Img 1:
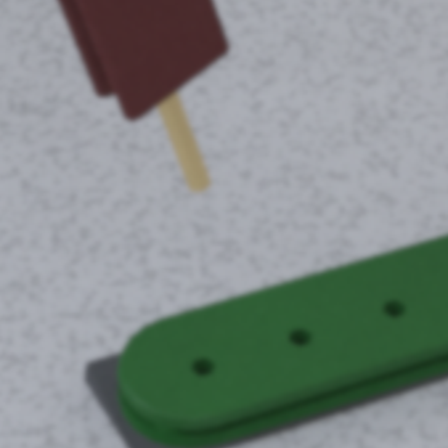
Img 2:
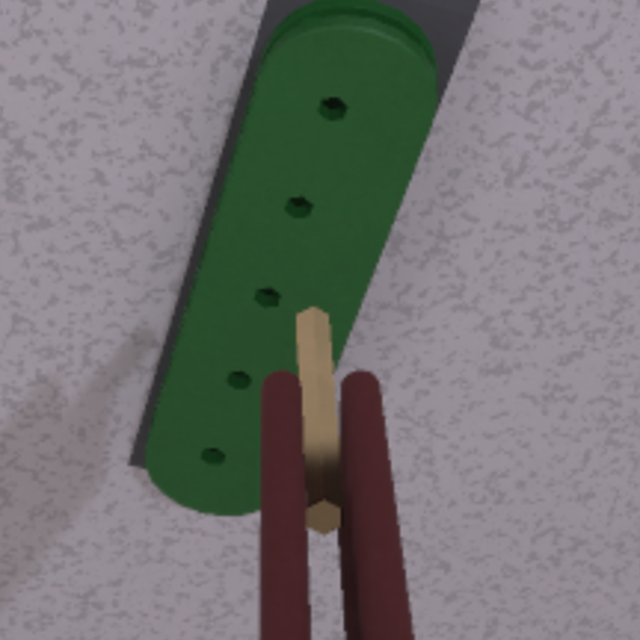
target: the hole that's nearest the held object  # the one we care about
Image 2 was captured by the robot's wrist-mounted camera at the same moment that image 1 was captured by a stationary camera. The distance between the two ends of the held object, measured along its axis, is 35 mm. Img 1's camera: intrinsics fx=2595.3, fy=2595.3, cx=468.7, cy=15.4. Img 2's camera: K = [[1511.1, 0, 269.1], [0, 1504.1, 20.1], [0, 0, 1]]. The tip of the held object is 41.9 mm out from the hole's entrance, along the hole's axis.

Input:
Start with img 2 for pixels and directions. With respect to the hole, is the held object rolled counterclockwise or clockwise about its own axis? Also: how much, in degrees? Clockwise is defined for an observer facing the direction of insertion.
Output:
Hard to tell from this view: somewhere between 3° clockwise and 25° counterclockwise. I'd look again from closer, or from another side.

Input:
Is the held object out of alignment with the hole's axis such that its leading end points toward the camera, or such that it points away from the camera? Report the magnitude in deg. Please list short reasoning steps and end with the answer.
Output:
If it were straight, the held object would be seen about 43° from end-on
It's seen about 28° from end-on
Its tail end leans 43 - 28 = 15° toward the camera, so its leading end points away from the camera
=> Away, 15°

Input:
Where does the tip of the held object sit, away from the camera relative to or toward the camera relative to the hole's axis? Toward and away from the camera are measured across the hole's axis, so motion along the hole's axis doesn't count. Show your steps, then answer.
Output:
Img 2: leading end at [312, 321], hole at [332, 109]
Img 1: leading end at [200, 184], hole at [203, 366]
Let g be the gap along the axis, d the offset away from img 2's camera, and s the offset to the right in img 2
s ≈ 0.2 mm
In img 2 it looks 23.0 mm out along the axis: 0.58 g + 0.81 d = 23.0
In img 1 it looks -1.4 mm across the axis (right is positive): 0.82 d - 0.57 s = -1.4
Solving: g = 41.8 mm, d = -1.6 mm
=> Toward
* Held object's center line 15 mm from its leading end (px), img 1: [175, 120]
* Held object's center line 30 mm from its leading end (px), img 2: [321, 484]
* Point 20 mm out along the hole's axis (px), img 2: [322, 205]
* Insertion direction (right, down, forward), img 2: [0.09, -0.53, 0.84]
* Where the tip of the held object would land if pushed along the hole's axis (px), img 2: [334, 99]
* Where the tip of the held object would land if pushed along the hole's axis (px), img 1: [194, 370]
